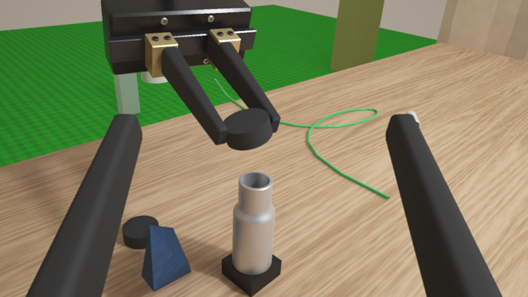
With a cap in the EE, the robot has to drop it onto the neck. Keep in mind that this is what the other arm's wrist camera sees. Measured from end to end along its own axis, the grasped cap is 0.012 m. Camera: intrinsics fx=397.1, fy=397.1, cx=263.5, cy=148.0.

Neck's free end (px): (255, 180)
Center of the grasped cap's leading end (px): (249, 137)
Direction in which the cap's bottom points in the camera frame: [0.21, 0.81, 0.54]
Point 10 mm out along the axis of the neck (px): (256, 166)
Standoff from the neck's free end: 31.8 mm
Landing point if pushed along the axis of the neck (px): (248, 182)
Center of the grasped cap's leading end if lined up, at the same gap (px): (257, 135)

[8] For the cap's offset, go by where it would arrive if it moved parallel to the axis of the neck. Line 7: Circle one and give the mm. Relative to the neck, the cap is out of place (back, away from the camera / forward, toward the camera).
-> Forward, toward the camera, 3.0 mm

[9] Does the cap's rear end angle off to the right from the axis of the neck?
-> No

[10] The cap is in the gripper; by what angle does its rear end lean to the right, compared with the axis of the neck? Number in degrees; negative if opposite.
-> -15

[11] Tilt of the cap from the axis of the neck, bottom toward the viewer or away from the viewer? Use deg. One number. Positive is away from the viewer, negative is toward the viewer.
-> 5

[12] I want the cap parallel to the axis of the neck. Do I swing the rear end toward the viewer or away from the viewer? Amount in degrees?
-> Away, 5°
